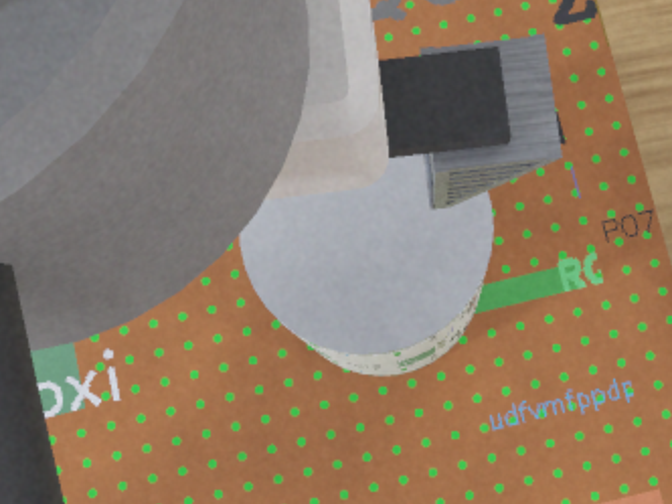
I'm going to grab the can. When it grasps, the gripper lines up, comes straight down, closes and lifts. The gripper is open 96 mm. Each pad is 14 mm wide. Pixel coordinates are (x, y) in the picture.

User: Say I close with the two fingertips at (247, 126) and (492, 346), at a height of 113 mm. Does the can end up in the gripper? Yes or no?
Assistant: No
